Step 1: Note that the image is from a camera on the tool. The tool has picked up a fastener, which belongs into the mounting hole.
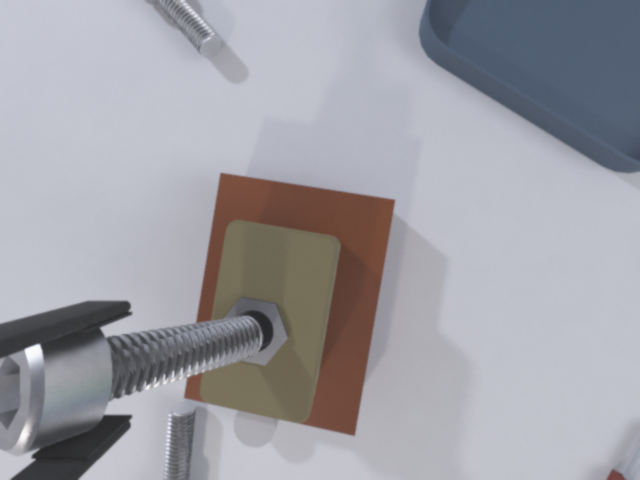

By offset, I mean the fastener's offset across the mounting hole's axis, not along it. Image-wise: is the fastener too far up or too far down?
Too far down
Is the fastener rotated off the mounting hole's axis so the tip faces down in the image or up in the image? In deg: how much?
down, 6°
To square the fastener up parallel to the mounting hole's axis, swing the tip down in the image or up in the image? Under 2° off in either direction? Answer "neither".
up
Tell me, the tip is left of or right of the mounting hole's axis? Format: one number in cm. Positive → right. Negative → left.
-0.1
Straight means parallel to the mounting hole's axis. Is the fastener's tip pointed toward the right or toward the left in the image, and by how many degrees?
Toward the right, 25°
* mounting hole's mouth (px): (252, 331)
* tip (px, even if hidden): (247, 336)
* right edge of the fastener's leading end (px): (262, 338)
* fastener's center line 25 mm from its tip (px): (206, 345)
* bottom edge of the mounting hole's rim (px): (252, 352)
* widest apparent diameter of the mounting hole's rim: 43 px
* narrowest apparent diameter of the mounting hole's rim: 41 px
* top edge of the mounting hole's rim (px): (252, 310)
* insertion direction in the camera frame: [0.09, 0.00, 1.00]
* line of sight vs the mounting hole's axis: 23°
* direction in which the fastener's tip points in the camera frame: [0.50, 0.11, 0.86]
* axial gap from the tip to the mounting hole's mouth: 0.5 cm
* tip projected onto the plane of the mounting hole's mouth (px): (251, 333)
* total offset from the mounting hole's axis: 0.1 cm
